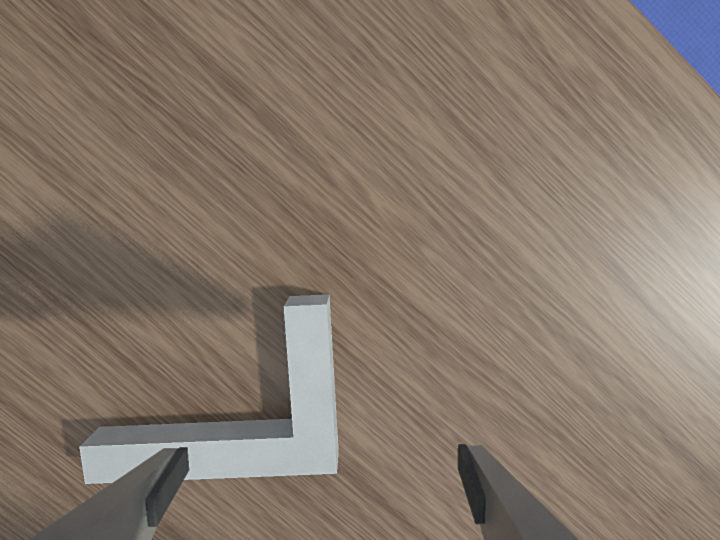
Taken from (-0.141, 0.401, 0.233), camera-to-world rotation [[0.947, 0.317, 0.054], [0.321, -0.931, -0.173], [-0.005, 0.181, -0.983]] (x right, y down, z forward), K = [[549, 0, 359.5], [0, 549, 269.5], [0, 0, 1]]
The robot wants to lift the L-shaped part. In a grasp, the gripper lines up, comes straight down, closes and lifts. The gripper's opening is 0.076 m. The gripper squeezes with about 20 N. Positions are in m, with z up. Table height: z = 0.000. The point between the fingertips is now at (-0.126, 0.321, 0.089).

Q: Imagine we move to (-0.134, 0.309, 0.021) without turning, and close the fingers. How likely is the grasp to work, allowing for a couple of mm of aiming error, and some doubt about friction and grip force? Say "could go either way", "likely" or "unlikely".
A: unlikely

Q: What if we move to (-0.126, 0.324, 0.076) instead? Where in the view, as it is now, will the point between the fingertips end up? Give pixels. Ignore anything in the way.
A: (328, 427)

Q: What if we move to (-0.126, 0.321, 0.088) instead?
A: (323, 454)

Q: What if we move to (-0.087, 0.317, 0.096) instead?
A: (450, 524)
